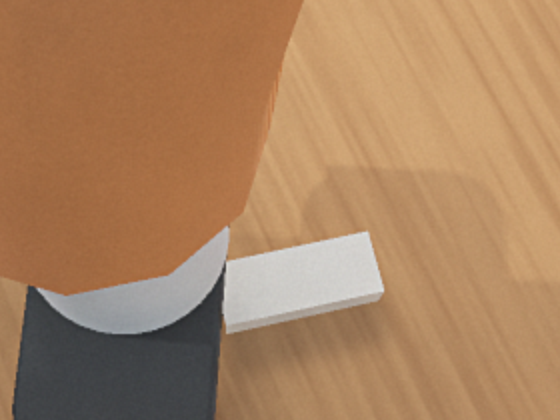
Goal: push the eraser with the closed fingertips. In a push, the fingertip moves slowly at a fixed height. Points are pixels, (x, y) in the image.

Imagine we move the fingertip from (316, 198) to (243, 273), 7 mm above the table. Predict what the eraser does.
It slides, and turns counterclockwise by about 20° (seen from above).
